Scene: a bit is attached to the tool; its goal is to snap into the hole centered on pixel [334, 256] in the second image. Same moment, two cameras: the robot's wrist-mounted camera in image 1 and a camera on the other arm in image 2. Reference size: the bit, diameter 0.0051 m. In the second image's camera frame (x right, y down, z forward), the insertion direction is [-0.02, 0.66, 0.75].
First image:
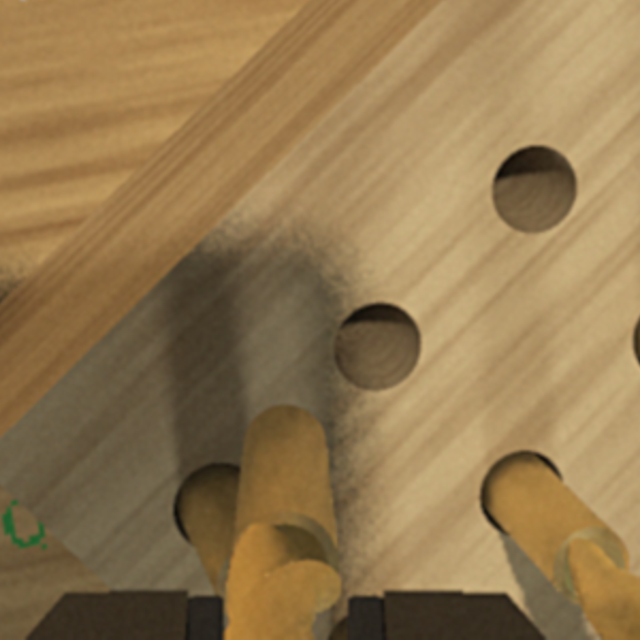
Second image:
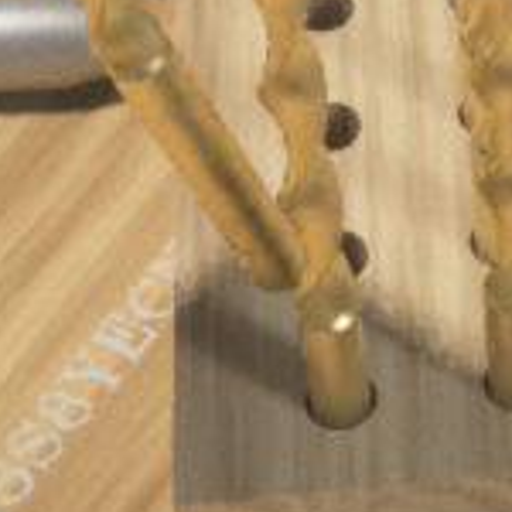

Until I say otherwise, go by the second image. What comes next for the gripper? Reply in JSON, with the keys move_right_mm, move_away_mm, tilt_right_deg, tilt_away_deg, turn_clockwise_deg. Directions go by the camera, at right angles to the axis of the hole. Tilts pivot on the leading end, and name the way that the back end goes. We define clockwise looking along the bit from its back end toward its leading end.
{"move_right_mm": 4.5, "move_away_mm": 7.9, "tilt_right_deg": 14, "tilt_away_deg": 2, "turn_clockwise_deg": 0}
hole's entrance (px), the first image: (377, 346)
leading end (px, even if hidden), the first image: (285, 444)
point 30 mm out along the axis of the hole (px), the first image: (519, 496)
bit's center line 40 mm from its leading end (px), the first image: (284, 616)
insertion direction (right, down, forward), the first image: [-0.21, -0.10, 0.97]
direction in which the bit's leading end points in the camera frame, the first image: [0.00, 0.04, 1.00]
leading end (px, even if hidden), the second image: (283, 269)
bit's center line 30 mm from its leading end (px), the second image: (143, 63)
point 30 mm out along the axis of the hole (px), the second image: (300, 32)
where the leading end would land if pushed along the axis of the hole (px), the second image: (295, 337)
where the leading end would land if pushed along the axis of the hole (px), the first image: (254, 398)
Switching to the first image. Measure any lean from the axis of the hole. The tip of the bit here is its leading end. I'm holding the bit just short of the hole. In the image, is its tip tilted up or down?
Down
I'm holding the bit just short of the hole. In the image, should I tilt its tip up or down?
Up
